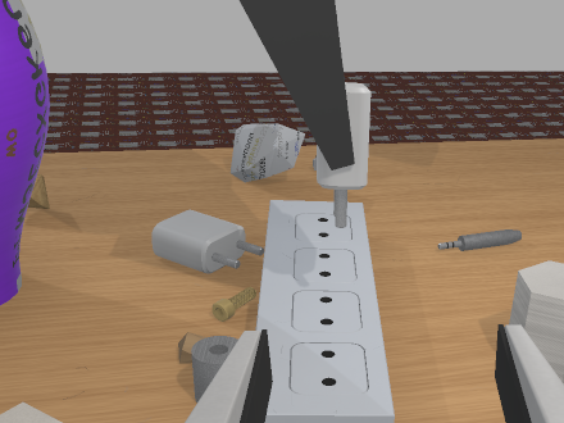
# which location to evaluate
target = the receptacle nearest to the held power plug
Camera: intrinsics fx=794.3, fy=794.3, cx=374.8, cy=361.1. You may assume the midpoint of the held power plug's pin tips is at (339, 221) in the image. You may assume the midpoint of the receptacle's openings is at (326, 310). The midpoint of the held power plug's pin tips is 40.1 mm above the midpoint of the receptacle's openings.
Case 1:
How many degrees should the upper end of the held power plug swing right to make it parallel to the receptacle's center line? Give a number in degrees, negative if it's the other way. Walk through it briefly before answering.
Tip at (339, 221)
10 mm back along its center line: (340, 196)
If it were straight, that would be at (340, 197)
The difference has a component of 0.1 px left
At about 2.56 px/mm, that's 0.1 / 2.56 = 0.0 mm
Its upper end leans asin(0.0 / 10) = 0° that way
Answer: 0

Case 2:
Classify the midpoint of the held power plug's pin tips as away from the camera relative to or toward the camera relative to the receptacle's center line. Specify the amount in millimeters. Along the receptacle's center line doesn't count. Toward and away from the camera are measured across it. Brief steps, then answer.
Tip at (339, 221), receptacle at (326, 310)
Gap along the axis ≈ 40.1 mm
Pushed straight in, it lands at (336, 309)
Its miss has a component of 1.0 px away from the camera
Scale that way ≈ 1.15 px/mm
Offset = 1.0 / 1.15 = 0.9 mm
Answer: away, 0.9 mm

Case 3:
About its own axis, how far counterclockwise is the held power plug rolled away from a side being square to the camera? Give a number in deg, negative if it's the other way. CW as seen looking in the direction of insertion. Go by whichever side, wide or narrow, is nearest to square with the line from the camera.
3

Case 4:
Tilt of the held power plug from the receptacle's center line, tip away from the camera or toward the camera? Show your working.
Tip at (339, 221)
10 mm back along its center line: (340, 196)
If it were straight, that would be at (340, 197)
The difference has a component of 1.7 px away from the camera
At about 0.94 px/mm, that's 1.7 / 0.94 = 1.8 mm
Its upper end leans asin(1.8 / 10) = 10° that way, so its tip points toward the camera
Answer: toward

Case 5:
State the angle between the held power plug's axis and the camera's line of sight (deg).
77°

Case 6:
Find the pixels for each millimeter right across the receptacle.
2.4

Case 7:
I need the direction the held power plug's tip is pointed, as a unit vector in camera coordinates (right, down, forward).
[-0.05, 0.92, 0.38]

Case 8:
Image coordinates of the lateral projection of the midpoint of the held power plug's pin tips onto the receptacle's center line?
(328, 221)
